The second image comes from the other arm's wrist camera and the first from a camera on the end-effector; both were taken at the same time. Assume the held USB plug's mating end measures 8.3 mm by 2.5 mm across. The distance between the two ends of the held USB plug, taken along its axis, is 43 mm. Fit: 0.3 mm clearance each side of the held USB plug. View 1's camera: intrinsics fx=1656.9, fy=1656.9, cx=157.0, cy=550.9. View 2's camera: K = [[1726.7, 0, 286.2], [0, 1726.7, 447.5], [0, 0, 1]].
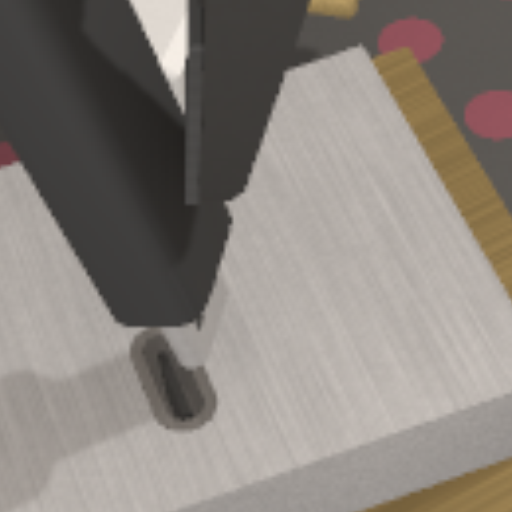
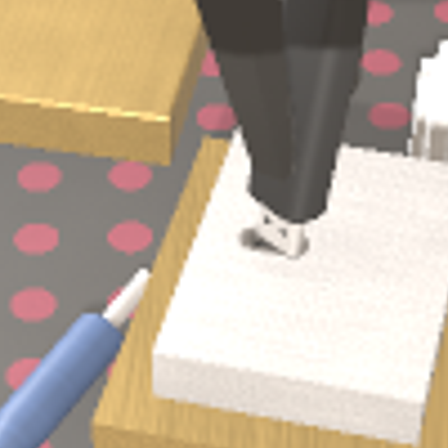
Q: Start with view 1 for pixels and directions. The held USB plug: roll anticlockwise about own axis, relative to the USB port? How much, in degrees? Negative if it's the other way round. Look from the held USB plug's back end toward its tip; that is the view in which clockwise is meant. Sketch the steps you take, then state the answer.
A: Across its tip, its midline runs from [190, 327] to [219, 327]
Matched to the USB port, that would run from [190, 334] to [219, 320]
So it's rolled about 34° clockwise
So: -34
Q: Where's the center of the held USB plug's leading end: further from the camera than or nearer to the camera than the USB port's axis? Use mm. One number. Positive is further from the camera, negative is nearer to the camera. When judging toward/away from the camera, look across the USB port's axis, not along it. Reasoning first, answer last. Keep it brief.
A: View 1: tip at [204, 327], USB port at [173, 376]
View 2: tip at [277, 242], USB port at [274, 242]
Let g be the gap along the axis, d the offset away from view 1's camera, and s the offset to the right in view 1
s ≈ 3.2 mm
In view 1 it looks 3.2 mm out along the axis: 0.6 g + 0.8 d - 0.02 s = 3.2
In view 2 it looks -0.1 mm out along the axis: 0.73 g - 0.24 d - 0.63 s = -0.1
Solving: g = 3.2 mm, d = 1.7 mm
So: 1.7
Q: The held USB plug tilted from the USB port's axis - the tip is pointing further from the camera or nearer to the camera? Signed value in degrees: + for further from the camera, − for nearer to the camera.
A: -4
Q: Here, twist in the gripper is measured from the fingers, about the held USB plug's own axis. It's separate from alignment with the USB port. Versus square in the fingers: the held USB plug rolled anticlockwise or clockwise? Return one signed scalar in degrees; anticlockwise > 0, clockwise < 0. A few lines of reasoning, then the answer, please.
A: Across its tip, its midline runs from [190, 327] to [219, 327]
Square in the fingers, that would run from [189, 330] to [220, 323]
So it's rolled about 16° clockwise
So: -16
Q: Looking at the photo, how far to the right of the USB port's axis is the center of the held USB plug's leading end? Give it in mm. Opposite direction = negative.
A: 3.2
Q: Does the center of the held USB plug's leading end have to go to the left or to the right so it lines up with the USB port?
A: left
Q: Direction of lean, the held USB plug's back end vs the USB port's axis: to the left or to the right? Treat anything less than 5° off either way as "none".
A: left
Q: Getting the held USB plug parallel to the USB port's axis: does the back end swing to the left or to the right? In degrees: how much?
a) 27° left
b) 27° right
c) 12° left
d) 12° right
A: d
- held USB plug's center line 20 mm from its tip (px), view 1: [109, 148]
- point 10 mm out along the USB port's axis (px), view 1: [155, 296]
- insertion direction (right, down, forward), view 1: [0.14, 0.50, 0.85]
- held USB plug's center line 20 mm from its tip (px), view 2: [301, 125]
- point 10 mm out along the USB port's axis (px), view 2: [276, 192]
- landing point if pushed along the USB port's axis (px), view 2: [276, 258]
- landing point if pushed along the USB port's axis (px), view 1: [209, 352]
